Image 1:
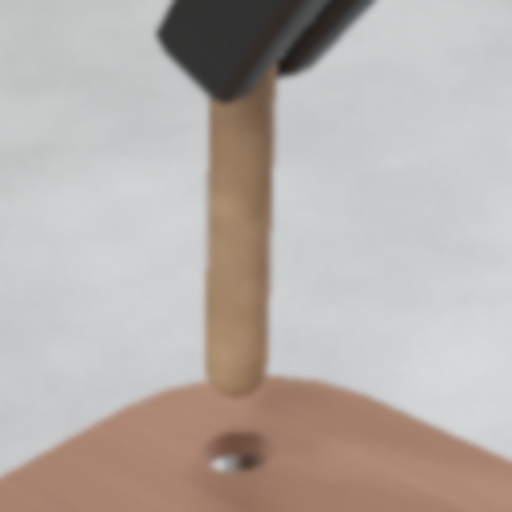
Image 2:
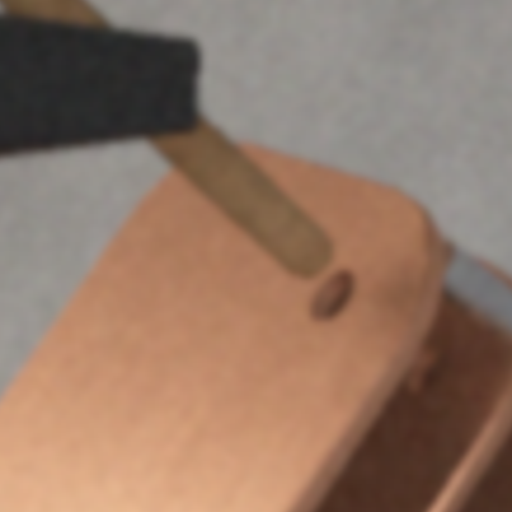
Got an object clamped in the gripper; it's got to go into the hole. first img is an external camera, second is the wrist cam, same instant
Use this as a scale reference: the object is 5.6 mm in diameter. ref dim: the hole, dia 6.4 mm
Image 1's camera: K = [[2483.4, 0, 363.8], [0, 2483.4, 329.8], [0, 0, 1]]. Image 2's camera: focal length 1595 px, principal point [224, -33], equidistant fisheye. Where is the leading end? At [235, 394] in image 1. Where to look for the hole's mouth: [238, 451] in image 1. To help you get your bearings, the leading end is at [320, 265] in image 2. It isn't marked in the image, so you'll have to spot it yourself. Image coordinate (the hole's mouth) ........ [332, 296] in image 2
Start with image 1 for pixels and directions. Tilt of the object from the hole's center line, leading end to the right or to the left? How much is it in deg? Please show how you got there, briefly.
Leading end at [235, 394]
20 mm back along its center line: [240, 174]
If it were straight, that would be at [219, 189]
The difference has a component of 22.2 px to the right
At about 11.98 px/mm, that's 22.2 / 11.98 = 1.9 mm
Its tail end leans asin(1.9 / 20) = 5° that way, so its leading end points to the left
Answer: left, 5°

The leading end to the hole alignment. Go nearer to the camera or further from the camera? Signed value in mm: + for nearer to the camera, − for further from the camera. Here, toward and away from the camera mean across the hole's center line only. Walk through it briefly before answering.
Image 1: leading end at [235, 394], hole at [238, 451]
Image 2: leading end at [320, 265], hole at [332, 296]
Let g be the gap along the axis, d the offset away from image 1's camera, and s the offset to the right in image 1
s ≈ 0.1 mm
In image 1 it looks 4.9 mm out along the axis: 0.84 g + 0.54 d = 4.9
In image 2 it looks 2.8 mm out along the axis: 0.84 g - 0.32 d - 0.44 s = 2.8
Solving: g = 4.3 mm, d = 2.4 mm
Answer: 2.4

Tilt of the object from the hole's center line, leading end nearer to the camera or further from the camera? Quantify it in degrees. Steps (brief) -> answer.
Leading end at [235, 394]
20 mm back along its center line: [240, 174]
If it were straight, that would be at [219, 189]
The difference has a component of 17.8 px further from the camera
At about 5.39 px/mm, that's 17.8 / 5.39 = 3.3 mm
Its tail end leans asin(3.3 / 20) = 9° that way, so its leading end points nearer to the camera
Answer: nearer, 9°

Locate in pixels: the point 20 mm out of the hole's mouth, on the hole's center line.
[223, 249]

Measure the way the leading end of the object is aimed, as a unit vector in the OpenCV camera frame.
[-0.04, 0.94, 0.35]

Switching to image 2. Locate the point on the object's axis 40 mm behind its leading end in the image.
[70, 28]

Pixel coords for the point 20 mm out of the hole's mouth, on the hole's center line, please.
[194, 193]

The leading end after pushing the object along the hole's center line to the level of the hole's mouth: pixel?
[349, 286]

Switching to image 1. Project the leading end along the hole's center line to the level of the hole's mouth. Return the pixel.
[238, 436]

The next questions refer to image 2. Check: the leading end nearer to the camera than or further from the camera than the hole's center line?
nearer

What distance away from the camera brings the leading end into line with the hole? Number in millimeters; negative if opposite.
1.4

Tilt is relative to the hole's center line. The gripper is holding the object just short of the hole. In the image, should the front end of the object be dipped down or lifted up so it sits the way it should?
up

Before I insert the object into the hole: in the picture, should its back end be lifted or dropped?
Dropped
